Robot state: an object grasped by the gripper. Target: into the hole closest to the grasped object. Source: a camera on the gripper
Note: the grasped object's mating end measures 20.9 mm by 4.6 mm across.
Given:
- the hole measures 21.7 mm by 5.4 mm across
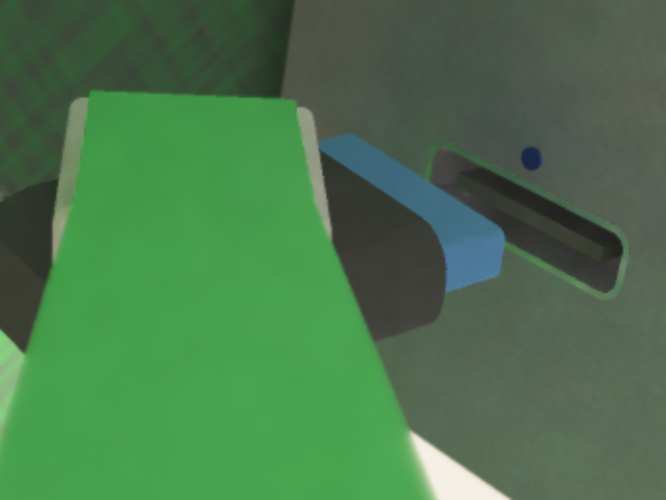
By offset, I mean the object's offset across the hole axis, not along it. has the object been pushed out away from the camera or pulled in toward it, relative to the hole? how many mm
pushed out away from the camera, 3.2 mm
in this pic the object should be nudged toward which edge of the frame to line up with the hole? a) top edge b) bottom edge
b
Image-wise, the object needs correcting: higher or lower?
Lower
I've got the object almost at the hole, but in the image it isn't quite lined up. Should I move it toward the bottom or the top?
bottom
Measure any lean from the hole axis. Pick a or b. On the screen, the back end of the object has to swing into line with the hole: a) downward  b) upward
b
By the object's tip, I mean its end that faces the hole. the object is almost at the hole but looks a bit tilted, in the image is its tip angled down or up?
its tip is angled up.
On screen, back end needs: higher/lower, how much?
Higher, 2°
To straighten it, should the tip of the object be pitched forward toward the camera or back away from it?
The tip should be pitched back away from the camera.
